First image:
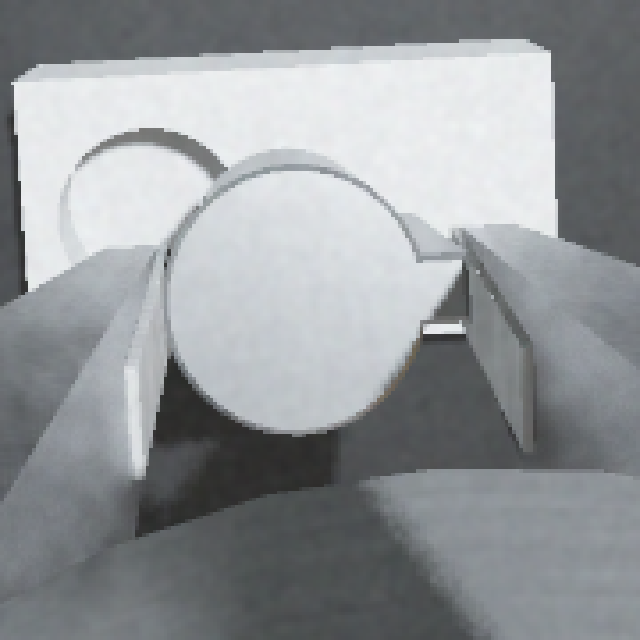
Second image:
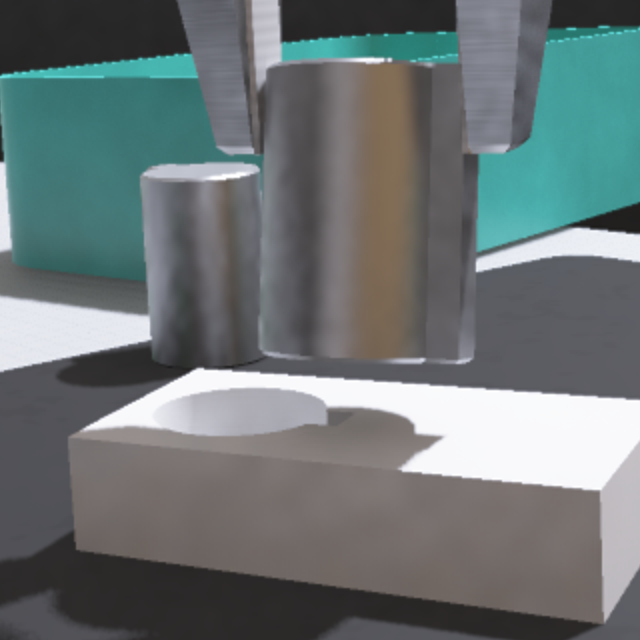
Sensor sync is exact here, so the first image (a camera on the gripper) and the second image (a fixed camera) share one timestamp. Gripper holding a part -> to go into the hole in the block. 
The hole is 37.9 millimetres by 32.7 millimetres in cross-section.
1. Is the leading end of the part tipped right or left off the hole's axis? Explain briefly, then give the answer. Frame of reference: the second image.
Leading end at [349, 355]
50 mm back along its center line: [356, 73]
If it were straight, that would be at [335, 72]
The difference has a component of 23.0 px right
At about 5.75 px/mm, that's 23.0 / 5.75 = 4.0 mm
Its tail end leans asin(4.0 / 50) = 5° that way, so its leading end points left
Answer: left

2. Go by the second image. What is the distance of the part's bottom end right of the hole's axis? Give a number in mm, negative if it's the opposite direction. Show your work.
Leading end at [349, 355], hole at [239, 410]
Gap along the axis ≈ 12.4 mm
Pushed straight in, it lands at [353, 424]
Its miss has a component of 112.7 px right
Scale that way ≈ 5.5 px/mm
Offset = 112.7 / 5.5 = 20.5 mm
Answer: 20.5

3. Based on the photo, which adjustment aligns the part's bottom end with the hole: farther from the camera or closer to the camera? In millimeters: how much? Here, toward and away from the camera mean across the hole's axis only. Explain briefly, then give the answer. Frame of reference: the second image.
The second image: leading end at [349, 355], hole at [239, 410]
The first image: leading end at [286, 245], hole at [150, 218]
Let g be the gap along the axis, d the offset away from the second image's camera, and s the offset to the right in the second image
s ≈ 20.5 mm
In the second image it looks 8.5 mm out along the axis: 0.96 g + 0.27 d - 0.01 s = 8.5
In the first image it looks 23.0 mm across the axis (right is positive): -0.73 d + 0.68 s = 23.0
Solving: g = 12.6 mm, d = -12.4 mm
Answer: 12.4 mm farther

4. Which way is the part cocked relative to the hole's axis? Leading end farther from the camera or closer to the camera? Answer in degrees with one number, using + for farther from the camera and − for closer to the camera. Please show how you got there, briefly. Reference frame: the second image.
If it were straight, the part would be seen about 76° from end-on
It's seen about 86° from end-on
Its tail end leans 86 - 76 = 10° farther from the camera, so its leading end points closer to the camera
Answer: -10
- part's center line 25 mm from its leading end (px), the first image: [290, 267]
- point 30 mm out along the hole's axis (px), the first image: [131, 275]
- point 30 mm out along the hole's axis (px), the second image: [230, 251]
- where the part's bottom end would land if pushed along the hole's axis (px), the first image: [284, 223]
